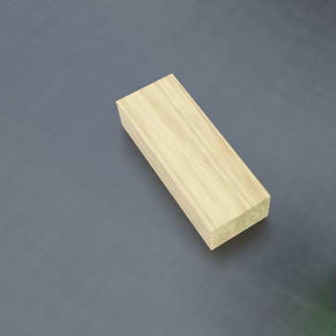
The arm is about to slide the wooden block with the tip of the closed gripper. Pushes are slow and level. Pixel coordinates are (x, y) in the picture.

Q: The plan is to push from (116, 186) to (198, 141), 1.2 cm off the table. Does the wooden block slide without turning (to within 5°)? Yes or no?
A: No
